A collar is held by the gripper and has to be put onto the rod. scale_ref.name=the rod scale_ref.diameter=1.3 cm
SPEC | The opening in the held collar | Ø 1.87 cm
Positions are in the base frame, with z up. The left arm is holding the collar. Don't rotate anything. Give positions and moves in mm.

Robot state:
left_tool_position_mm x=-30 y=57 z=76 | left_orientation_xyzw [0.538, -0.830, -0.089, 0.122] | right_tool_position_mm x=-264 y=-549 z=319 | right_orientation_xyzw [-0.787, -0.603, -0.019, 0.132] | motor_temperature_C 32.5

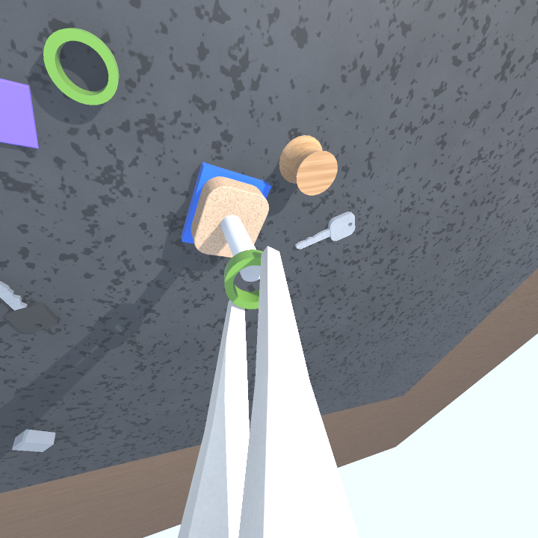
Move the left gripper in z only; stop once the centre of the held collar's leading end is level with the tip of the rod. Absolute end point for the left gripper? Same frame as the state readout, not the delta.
x=-30 y=57 z=72
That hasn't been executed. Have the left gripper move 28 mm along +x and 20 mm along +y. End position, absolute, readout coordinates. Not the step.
x=-2 y=77 z=76
